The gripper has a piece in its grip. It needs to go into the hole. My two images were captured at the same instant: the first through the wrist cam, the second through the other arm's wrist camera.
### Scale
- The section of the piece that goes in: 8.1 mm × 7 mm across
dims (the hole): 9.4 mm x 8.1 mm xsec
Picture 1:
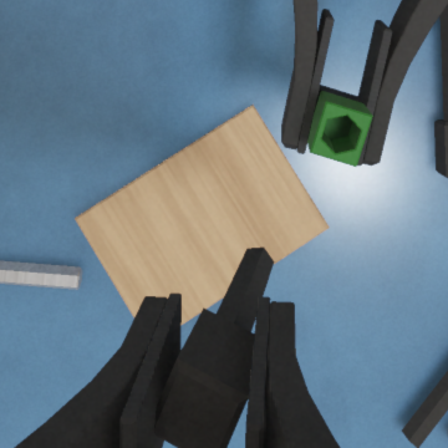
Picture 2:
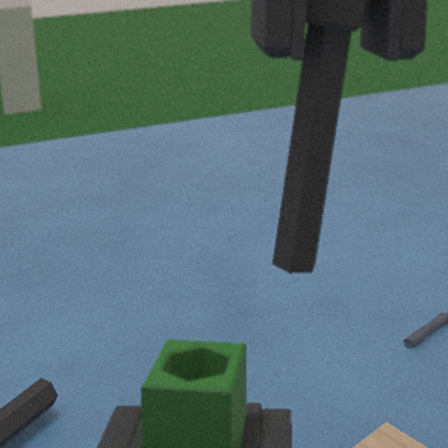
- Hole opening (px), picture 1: (341, 134)
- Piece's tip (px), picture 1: (257, 262)
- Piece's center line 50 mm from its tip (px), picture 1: (212, 375)
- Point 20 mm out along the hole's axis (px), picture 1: (352, 159)
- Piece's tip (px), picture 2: (294, 264)
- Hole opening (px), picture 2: (196, 361)
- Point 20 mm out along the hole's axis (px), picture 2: (196, 211)
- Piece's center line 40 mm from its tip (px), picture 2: (328, 37)
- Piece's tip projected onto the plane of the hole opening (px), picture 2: (294, 268)
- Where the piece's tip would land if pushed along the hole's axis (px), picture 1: (257, 261)
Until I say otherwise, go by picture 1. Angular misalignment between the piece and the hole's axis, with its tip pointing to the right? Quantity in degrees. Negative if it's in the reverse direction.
6.2
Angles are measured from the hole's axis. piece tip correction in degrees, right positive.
-6.2
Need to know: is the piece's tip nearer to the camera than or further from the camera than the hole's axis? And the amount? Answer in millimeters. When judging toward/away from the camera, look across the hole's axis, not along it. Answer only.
Further, 27.5 mm
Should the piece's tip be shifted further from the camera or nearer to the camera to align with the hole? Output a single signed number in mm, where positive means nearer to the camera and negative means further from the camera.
27.5
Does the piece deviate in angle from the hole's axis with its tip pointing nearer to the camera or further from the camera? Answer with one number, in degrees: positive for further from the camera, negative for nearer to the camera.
6.0
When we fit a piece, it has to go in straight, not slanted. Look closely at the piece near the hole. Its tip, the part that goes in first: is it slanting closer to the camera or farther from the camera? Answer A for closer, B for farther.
B
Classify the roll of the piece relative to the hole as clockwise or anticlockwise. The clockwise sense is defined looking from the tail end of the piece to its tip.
Clockwise
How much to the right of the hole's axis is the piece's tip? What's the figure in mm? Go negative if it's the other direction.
-23.2
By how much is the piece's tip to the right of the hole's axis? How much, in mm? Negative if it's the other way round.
-23.2
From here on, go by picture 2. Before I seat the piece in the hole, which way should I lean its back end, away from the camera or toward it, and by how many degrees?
Away from the camera, by 4.0 degrees.
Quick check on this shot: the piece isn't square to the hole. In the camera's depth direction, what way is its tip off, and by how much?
Away from the camera, 4.0°
